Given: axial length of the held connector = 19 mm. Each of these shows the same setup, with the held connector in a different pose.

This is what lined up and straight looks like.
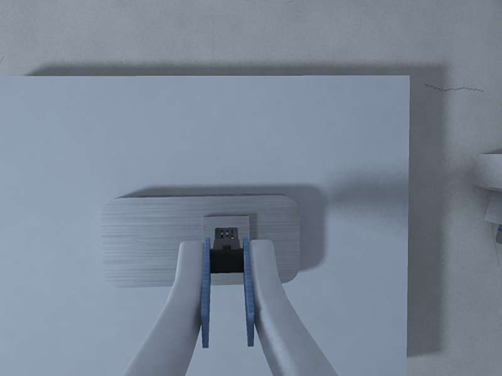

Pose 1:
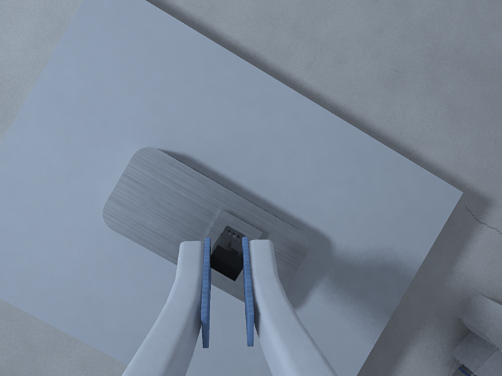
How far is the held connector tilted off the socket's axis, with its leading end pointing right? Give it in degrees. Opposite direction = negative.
2.4
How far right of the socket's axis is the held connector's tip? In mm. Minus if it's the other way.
-2.3
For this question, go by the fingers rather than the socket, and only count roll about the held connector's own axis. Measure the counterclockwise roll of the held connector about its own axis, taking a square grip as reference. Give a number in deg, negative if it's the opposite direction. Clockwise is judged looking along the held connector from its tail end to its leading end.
-31.7
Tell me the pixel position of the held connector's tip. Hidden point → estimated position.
(227, 246)
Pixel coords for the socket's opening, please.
(232, 238)
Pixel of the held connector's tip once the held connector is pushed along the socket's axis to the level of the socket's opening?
(226, 236)
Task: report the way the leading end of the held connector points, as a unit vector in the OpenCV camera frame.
[-0.03, -0.13, 0.99]

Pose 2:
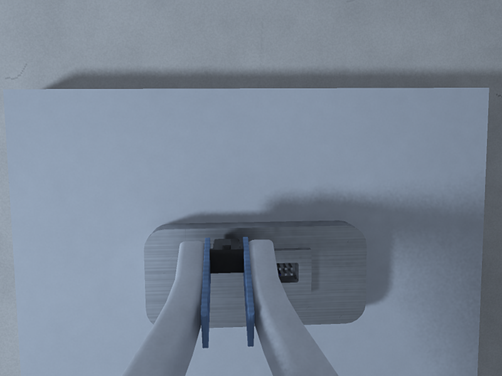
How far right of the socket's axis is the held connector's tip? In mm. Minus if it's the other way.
-17.0
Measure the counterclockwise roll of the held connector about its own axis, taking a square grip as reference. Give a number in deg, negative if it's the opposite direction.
0.0
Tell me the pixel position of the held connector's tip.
(226, 248)
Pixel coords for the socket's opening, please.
(285, 272)
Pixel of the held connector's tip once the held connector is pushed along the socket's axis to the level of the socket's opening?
(226, 248)
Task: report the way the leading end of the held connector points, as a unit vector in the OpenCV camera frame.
[-0.06, -0.07, 1.00]

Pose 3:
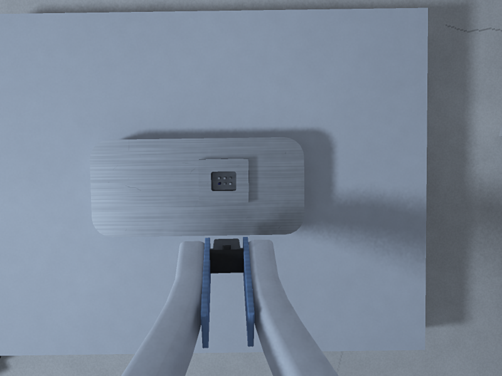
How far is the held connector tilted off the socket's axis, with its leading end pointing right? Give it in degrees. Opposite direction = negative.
-3.2
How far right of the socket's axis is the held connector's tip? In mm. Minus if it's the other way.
1.5
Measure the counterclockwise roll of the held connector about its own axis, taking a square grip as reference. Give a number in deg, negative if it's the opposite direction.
0.0
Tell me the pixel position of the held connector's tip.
(226, 248)
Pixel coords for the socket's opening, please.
(223, 181)
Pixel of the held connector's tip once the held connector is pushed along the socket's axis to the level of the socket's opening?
(228, 243)
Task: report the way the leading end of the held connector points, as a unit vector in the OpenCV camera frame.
[-0.06, -0.07, 1.00]

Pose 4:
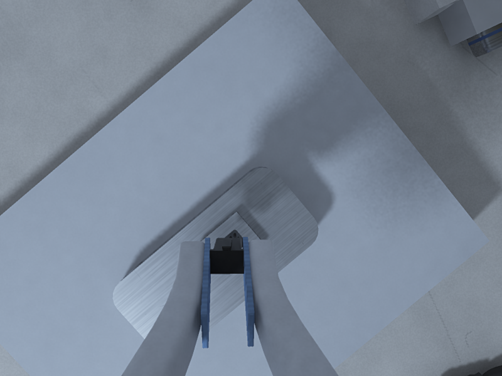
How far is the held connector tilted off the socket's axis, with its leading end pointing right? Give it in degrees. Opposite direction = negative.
1.2
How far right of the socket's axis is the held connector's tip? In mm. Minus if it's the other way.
-0.9
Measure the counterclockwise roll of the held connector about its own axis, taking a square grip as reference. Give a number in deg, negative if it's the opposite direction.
0.0
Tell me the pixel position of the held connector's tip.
(228, 247)
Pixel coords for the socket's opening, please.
(231, 243)
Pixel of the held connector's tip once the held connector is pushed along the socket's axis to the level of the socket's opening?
(229, 240)
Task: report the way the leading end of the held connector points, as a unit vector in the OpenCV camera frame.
[-0.02, -0.10, 0.99]

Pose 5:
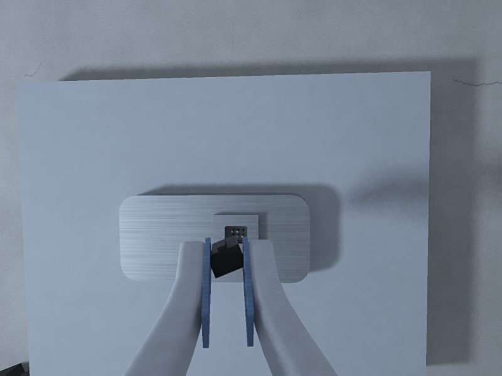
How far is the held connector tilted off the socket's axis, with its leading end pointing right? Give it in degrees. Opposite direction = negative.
-8.3
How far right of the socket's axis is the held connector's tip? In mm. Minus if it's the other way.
0.0
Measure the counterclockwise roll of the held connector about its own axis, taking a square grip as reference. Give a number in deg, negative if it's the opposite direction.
21.1
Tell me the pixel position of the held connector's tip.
(226, 248)
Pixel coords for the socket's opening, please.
(235, 234)
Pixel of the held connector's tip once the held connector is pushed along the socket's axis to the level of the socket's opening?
(236, 234)
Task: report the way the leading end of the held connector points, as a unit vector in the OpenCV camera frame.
[-0.06, -0.07, 1.00]
